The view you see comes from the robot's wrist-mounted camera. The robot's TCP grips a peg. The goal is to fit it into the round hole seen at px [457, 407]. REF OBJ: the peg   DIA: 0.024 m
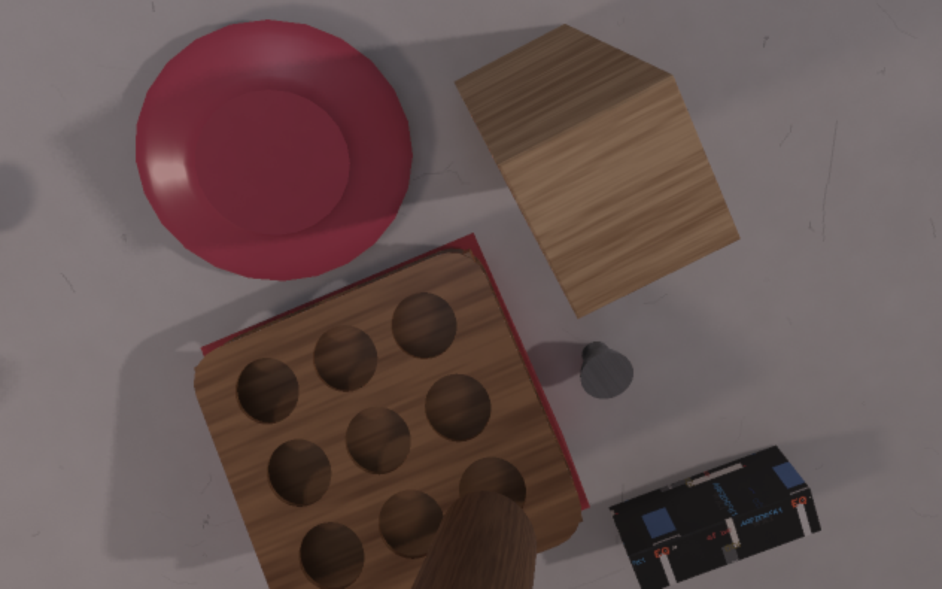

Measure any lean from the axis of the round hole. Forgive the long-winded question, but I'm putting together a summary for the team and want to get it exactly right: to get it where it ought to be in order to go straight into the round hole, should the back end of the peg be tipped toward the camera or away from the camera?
Away

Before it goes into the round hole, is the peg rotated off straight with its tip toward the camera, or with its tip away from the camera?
It's rotated with its tip away from the camera.

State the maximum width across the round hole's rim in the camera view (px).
68

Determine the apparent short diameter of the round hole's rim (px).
66

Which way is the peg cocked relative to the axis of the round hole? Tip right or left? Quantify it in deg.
7 degrees right

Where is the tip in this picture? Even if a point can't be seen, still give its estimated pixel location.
(488, 539)

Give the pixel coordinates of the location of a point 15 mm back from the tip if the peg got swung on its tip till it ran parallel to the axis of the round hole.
(488, 572)

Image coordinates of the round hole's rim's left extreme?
(424, 405)

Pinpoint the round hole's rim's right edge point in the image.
(491, 410)

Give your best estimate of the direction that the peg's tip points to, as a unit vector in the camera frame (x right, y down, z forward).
[0.20, 0.13, 0.97]

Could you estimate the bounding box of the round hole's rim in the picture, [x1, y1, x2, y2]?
[424, 373, 491, 441]

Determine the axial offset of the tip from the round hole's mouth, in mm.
81.8

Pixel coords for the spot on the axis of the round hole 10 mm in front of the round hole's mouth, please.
(456, 416)

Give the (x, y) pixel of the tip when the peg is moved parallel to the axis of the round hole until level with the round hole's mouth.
(486, 426)

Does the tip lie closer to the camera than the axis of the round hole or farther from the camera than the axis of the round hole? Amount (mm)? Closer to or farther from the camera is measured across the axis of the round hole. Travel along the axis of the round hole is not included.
5.9 mm farther

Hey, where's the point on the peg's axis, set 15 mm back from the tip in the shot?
(480, 567)
